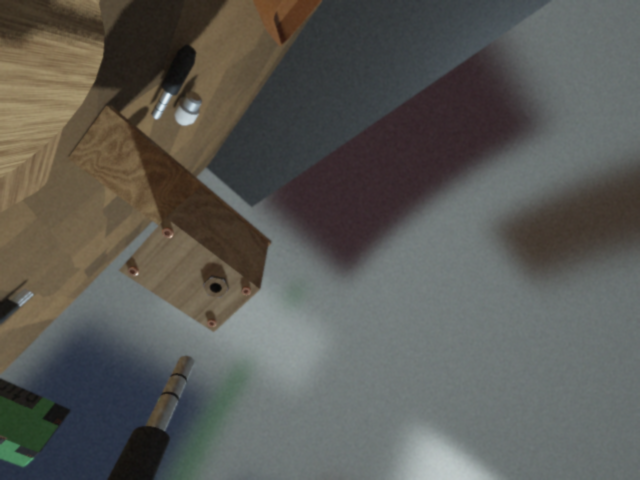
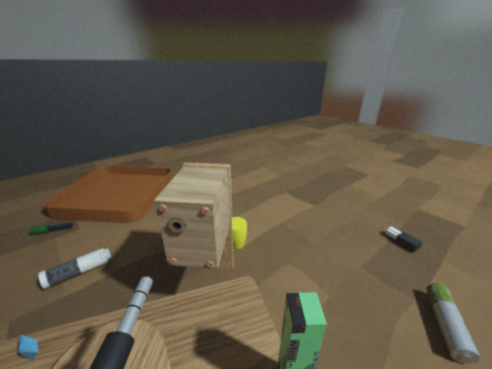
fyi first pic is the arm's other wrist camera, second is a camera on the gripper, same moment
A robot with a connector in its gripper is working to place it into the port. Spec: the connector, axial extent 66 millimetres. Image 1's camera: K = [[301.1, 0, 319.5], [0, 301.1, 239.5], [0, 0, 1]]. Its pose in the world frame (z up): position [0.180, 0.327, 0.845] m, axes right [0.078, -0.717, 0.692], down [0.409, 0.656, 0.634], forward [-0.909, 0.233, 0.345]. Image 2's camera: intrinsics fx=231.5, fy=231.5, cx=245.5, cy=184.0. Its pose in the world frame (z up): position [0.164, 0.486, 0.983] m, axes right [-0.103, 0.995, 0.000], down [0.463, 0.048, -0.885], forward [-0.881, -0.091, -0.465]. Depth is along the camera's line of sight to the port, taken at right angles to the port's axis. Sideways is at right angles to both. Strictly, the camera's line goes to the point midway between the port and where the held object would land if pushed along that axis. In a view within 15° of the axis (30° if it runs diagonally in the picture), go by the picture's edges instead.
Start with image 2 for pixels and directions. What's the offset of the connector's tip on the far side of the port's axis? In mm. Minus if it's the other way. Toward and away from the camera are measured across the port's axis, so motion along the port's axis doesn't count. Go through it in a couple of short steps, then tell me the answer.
Image 2: tip at [147, 279], port at [176, 225]
Image 1: tip at [187, 359], port at [215, 287]
Let g be the gap along the axis, d the offset away from image 2's camera, and s the offset to the right in image 2
s ≈ 0.9 mm
In image 2 it looks 31.4 mm out along the axis: 0.69 g + 0.72 d = 31.4
In image 1 it looks 30.2 mm out along the axis: 0.58 g - 0.63 d + 0.52 s = 30.2
Solving: g = 48.3 mm, d = -2.7 mm
Answer: -2.7
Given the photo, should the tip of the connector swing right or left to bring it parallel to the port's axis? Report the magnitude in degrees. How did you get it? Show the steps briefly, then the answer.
Tip at [147, 279]
30 mm back along its center line: [120, 339]
If it were straight, that would be at [113, 338]
The difference has a component of 6.6 px right
At about 2.43 px/mm, that's 6.6 / 2.43 = 2.7 mm
Its tail end leans asin(2.7 / 30) = 5° that way, so its tip points left
Answer: Right, 5 degrees
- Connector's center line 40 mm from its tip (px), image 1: [134, 473]
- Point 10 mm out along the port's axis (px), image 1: [211, 298]
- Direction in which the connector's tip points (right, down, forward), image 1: [0.00, -0.47, 0.88]
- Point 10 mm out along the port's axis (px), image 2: [171, 234]
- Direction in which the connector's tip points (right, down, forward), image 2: [0.00, -0.47, 0.88]
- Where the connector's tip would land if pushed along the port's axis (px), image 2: [179, 224]
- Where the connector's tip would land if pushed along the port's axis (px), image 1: [215, 292]
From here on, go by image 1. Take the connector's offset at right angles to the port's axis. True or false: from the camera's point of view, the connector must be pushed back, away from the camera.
False
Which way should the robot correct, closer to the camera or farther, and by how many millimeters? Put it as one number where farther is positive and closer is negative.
-2.6 mm
